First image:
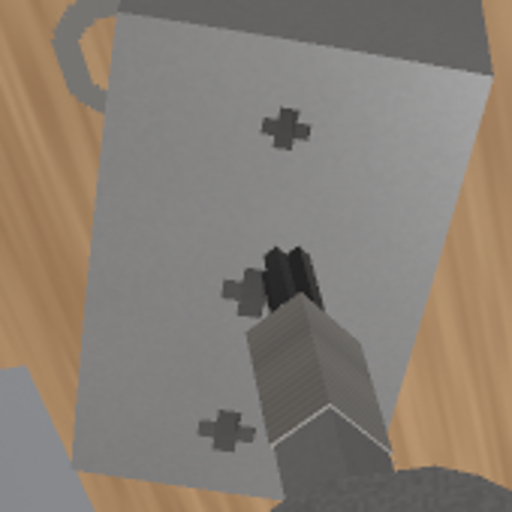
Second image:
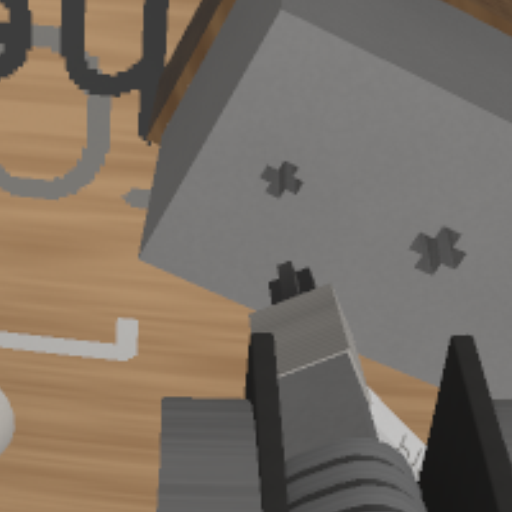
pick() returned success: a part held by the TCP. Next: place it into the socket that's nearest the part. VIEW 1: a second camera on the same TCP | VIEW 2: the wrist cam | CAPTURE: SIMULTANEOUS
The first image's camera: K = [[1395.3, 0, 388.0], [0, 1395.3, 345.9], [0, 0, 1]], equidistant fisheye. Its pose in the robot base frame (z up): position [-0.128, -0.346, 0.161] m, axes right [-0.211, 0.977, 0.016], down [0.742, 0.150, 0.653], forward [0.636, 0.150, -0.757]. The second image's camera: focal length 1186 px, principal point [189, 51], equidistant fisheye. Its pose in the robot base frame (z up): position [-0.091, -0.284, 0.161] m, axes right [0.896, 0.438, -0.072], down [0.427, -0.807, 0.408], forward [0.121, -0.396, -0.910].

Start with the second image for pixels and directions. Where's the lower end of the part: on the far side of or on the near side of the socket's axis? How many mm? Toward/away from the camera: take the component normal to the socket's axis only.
near side, 0.5 mm

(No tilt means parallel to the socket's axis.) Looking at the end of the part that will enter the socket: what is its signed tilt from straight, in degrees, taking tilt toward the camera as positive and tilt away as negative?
-10°

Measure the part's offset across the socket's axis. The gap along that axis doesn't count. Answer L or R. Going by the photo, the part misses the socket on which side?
R

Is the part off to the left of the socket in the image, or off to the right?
It's off to the right.

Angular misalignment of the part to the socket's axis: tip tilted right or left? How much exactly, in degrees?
left, 5°

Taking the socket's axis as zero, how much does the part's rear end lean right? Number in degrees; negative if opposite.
5
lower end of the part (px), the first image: [285, 263]
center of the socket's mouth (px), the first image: [286, 129]
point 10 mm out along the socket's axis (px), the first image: [280, 192]
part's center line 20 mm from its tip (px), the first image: [330, 444]
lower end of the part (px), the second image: [291, 280]
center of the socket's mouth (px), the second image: [281, 179]
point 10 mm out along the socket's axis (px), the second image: [281, 231]
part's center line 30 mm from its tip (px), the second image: [330, 463]
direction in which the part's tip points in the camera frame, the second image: [-0.01, -0.24, 0.97]
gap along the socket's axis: 18.8 mm
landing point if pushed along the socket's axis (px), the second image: [290, 176]
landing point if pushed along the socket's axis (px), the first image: [294, 136]
